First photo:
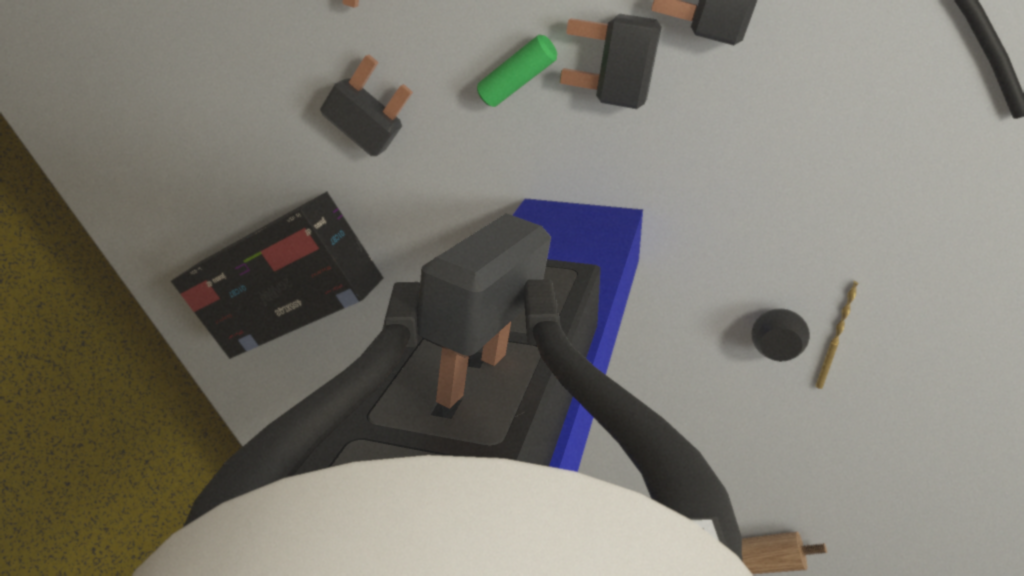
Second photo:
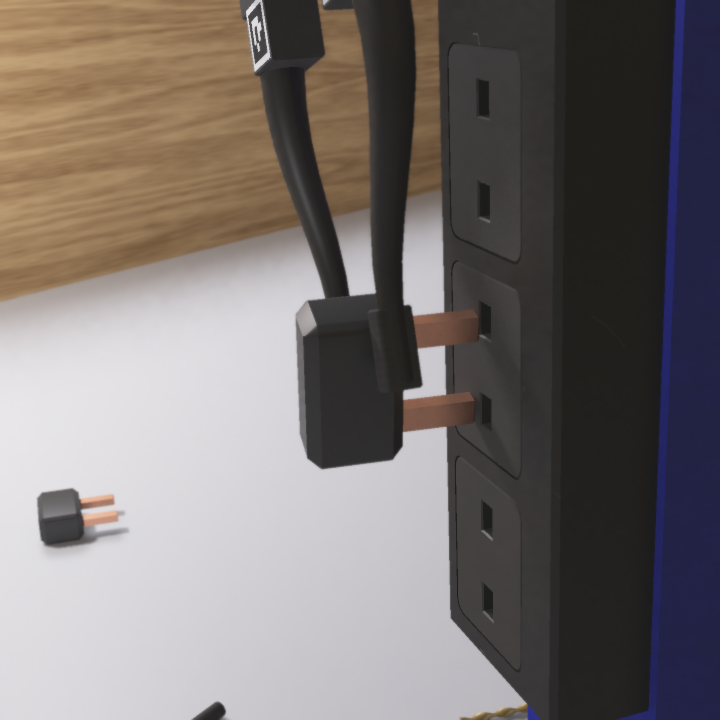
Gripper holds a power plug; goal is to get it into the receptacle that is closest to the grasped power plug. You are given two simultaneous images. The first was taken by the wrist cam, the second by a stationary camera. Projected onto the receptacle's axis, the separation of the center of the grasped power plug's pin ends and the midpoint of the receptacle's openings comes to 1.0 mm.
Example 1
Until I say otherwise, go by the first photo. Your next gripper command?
Tilt the power plug's tail end 8 degrees to the left and 3 degrees further from the camera, pivoting on its leading end. Twist it 12 degrees anticlockwise, as seen from its tail end. Move the power plug 3 mm to the left. Then slide it straight in.
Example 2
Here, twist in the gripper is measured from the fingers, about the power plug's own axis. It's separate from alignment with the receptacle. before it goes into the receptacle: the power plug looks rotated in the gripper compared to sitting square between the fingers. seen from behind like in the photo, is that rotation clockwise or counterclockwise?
clockwise
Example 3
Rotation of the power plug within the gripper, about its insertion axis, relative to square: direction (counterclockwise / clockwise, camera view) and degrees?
clockwise, 30°
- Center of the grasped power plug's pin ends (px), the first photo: (472, 378)
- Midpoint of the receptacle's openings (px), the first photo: (460, 381)
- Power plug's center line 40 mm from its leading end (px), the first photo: (491, 242)
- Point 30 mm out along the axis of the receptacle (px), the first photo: (455, 279)
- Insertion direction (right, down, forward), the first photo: [0.01, 0.88, 0.48]
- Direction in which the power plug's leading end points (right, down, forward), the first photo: [-0.14, 0.85, 0.50]
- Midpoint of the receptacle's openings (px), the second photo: (485, 367)
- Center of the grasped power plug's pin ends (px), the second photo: (475, 367)
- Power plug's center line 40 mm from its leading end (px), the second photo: (304, 387)
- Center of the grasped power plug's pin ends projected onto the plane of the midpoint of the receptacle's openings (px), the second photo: (479, 366)
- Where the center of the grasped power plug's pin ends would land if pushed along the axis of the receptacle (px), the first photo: (472, 381)
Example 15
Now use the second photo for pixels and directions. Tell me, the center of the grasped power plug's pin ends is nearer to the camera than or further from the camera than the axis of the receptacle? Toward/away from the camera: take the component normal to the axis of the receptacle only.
Further
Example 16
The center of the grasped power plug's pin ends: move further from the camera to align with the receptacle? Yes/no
No
